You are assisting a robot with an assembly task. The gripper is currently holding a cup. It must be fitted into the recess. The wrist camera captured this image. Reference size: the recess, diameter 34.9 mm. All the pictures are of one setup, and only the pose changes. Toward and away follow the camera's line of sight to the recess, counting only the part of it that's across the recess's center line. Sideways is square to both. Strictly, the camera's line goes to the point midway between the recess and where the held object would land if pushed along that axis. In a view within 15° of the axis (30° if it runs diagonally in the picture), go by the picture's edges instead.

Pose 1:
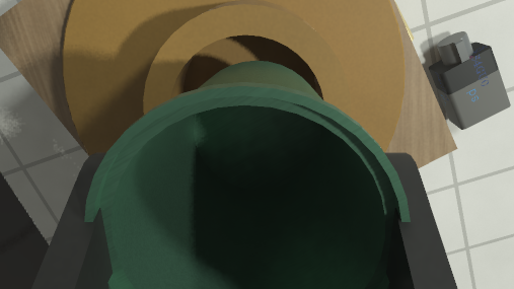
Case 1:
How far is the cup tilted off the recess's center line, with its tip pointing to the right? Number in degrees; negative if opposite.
1
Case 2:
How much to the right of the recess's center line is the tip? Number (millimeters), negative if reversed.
2.4
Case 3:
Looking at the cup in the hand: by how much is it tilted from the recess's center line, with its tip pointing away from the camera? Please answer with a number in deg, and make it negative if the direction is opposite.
0
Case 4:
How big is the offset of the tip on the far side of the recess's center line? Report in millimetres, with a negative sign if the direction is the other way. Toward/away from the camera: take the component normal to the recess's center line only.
1.2
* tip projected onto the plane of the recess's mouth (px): [257, 123]

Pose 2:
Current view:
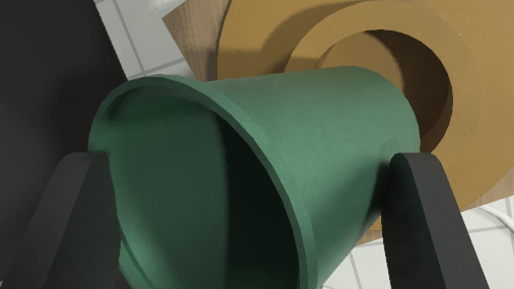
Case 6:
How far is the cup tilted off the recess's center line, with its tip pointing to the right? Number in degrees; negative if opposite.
19
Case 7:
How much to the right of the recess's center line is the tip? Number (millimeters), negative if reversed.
-2.3
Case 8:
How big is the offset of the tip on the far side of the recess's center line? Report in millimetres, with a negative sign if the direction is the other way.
2.9
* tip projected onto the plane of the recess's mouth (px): [360, 115]

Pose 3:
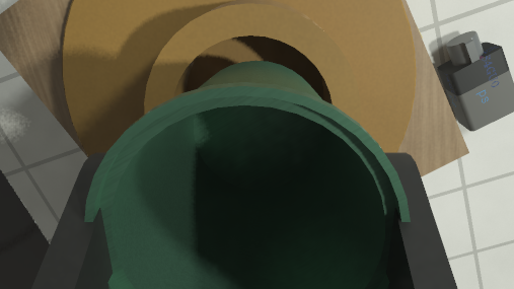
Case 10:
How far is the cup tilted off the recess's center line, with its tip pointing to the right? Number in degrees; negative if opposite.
0
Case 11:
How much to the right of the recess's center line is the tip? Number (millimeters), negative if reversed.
1.2
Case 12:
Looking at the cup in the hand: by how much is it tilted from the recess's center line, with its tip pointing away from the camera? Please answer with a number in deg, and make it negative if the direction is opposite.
0
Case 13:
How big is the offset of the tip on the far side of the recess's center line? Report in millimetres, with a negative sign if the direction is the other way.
1.7
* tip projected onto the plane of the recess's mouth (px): [257, 128]

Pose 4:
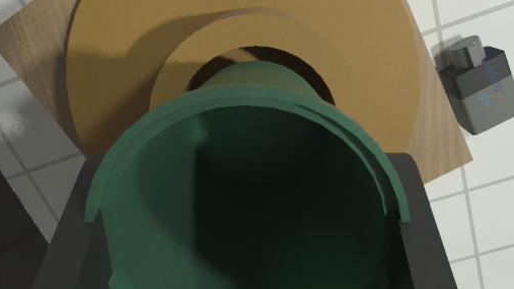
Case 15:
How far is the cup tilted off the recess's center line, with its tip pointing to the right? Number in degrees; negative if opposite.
0
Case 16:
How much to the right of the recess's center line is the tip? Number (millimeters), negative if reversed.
0.0
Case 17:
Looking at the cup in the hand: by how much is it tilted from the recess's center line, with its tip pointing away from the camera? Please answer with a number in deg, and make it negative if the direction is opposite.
0
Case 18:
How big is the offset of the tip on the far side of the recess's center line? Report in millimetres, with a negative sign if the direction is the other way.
0.0
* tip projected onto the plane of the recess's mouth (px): [257, 130]

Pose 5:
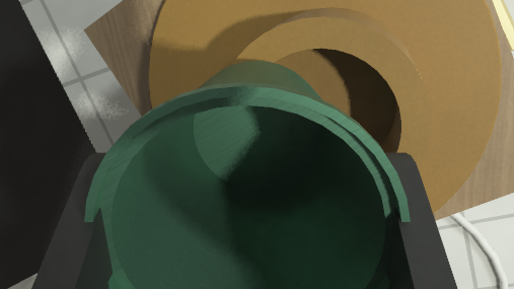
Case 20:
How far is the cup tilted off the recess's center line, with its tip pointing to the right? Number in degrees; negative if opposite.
-10
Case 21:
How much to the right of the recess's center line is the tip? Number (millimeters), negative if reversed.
-11.9
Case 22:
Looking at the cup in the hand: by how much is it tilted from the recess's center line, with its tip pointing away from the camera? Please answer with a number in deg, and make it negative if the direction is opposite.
6
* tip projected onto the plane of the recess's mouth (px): [260, 125]

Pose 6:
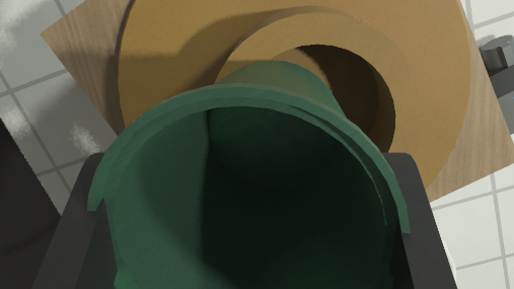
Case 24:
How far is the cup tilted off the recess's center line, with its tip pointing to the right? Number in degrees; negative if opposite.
3
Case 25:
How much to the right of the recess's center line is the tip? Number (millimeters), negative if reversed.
-8.9
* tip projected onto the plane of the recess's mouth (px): [273, 128]

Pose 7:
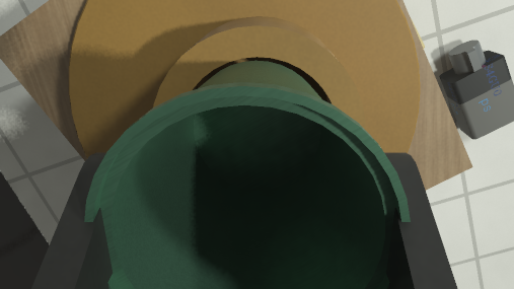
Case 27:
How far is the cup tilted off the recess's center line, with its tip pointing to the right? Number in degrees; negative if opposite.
0
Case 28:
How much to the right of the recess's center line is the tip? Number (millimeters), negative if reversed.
-0.4
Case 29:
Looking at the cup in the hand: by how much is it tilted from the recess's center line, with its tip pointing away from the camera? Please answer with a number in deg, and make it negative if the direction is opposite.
0
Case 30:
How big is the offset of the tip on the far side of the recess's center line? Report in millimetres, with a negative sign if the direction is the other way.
-2.1
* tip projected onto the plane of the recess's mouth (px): [257, 130]

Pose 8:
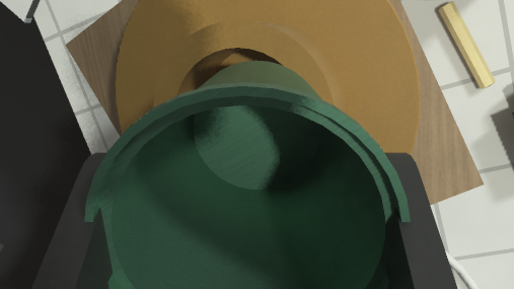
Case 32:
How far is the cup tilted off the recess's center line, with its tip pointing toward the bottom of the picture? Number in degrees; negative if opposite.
-14
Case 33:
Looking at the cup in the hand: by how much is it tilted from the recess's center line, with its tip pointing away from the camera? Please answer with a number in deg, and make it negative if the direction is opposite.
10
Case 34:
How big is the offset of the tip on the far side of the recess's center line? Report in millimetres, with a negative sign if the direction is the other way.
-7.2
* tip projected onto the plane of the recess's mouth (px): [270, 121]
